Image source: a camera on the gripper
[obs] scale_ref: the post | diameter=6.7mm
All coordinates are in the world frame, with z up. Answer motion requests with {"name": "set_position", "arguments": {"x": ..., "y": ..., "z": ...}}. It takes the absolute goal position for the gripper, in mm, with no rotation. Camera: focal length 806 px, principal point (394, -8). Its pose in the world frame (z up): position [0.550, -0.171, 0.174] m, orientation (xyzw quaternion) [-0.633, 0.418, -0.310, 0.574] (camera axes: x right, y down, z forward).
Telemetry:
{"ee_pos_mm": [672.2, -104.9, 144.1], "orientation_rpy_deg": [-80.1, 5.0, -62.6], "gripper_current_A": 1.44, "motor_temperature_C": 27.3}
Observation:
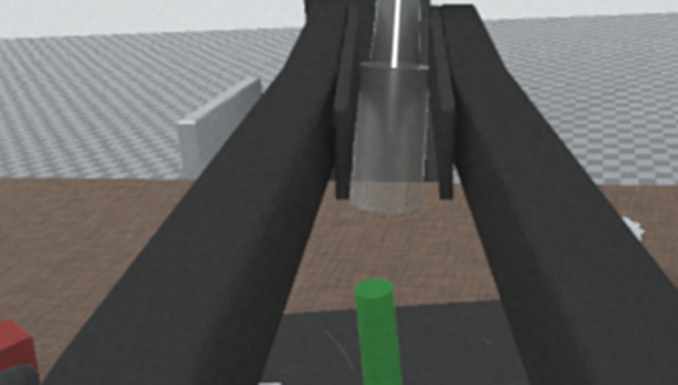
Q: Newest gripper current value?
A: 1.44 A
